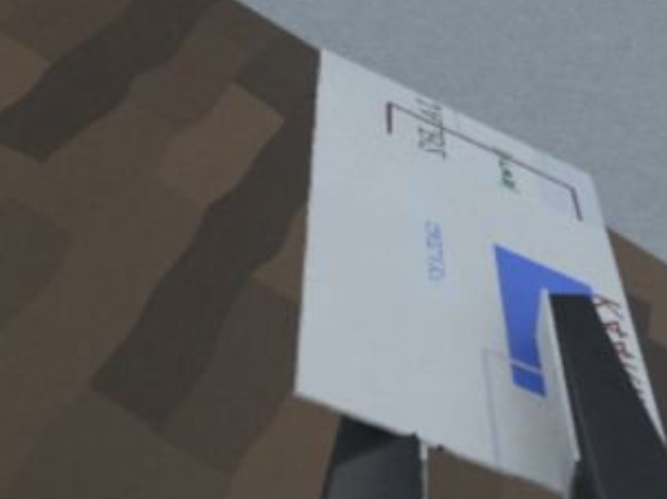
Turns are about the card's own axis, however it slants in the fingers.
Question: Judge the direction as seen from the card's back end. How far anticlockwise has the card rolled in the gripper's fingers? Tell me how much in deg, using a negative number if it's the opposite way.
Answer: -27

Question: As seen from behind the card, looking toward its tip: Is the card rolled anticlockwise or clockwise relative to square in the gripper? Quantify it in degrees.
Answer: Clockwise, 27°
